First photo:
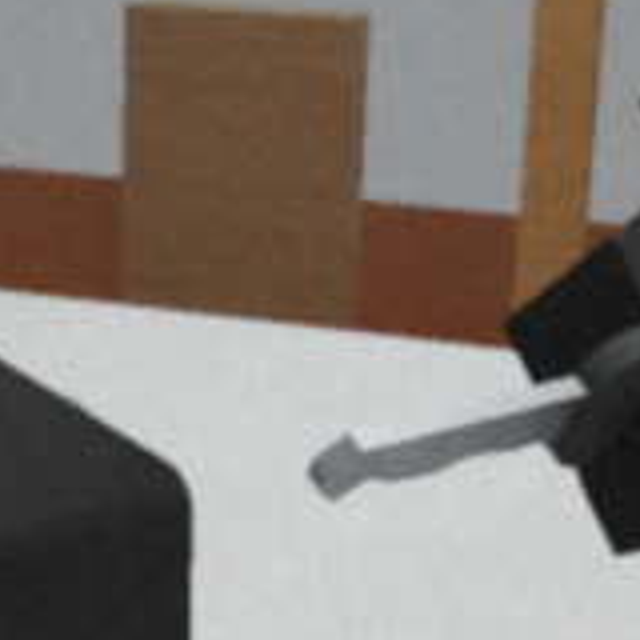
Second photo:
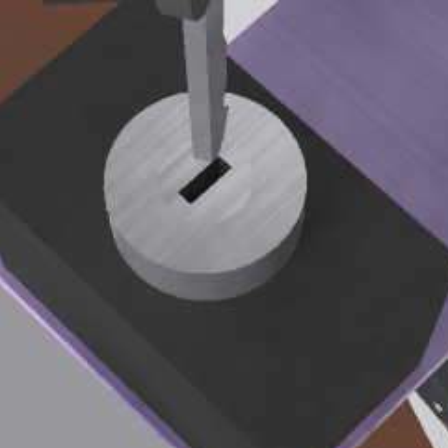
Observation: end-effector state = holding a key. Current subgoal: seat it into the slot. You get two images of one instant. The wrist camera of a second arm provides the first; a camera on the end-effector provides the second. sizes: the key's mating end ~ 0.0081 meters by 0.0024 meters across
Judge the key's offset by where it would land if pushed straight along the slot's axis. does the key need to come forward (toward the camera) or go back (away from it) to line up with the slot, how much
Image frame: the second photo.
back, 7.8 mm
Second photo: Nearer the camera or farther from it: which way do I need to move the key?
Farther from it.
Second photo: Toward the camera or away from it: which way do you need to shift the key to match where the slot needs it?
Away
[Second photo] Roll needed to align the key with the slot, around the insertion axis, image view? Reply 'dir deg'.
cw 30
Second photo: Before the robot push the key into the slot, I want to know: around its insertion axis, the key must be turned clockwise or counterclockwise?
Clockwise
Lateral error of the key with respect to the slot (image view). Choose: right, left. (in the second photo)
Right
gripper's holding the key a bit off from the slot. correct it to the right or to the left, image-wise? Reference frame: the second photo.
to the left
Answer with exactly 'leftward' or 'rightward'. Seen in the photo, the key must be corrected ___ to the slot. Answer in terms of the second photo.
leftward
